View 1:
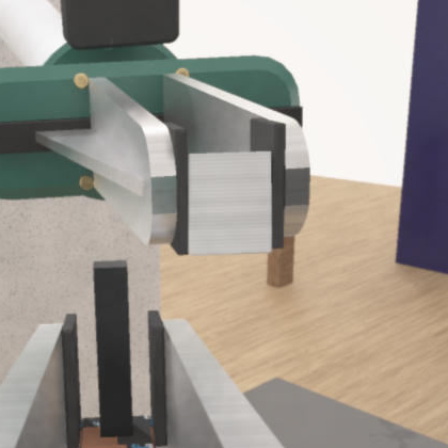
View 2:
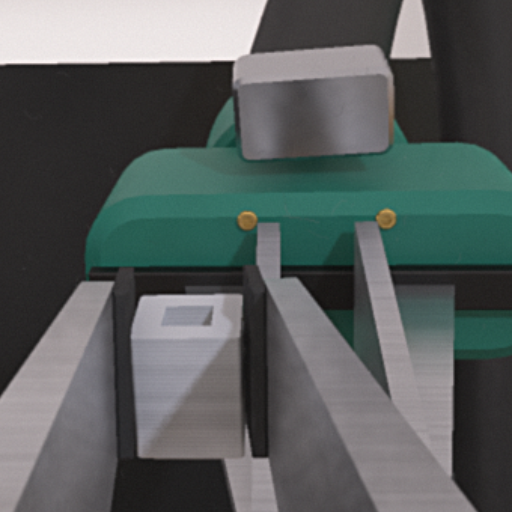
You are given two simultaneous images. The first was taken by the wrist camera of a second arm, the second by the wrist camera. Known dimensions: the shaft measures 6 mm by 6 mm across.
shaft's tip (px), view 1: (110, 264)
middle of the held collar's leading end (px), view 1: (224, 251)
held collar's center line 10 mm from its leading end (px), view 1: (223, 195)
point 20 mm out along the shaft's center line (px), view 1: (105, 150)
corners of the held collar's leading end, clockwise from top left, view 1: (181, 249), (255, 247), (272, 253), (190, 255)
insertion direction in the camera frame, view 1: [0.04, 0.98, 0.21]
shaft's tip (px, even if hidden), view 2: (347, 430)
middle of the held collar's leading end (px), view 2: (194, 432)
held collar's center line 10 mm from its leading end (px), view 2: (190, 366)
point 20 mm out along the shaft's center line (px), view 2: (347, 291)
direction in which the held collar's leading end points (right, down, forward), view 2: [0.06, 0.95, 0.30]
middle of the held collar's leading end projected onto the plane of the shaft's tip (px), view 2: (194, 438)
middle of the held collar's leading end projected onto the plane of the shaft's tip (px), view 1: (224, 256)

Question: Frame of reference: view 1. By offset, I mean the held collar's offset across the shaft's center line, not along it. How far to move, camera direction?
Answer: 4.8 mm toward the camera.

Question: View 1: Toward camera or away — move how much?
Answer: 4.8 mm toward the camera.

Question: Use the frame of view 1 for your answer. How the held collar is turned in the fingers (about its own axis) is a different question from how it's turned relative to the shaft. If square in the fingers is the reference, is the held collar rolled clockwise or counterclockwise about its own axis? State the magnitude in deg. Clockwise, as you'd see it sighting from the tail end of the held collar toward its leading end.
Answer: clockwise, 5°

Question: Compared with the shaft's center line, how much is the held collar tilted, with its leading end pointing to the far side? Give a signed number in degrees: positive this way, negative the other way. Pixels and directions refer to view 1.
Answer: -6

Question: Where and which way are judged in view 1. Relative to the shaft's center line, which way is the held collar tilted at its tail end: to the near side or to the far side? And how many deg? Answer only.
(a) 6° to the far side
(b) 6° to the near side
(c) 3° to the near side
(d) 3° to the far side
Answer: a
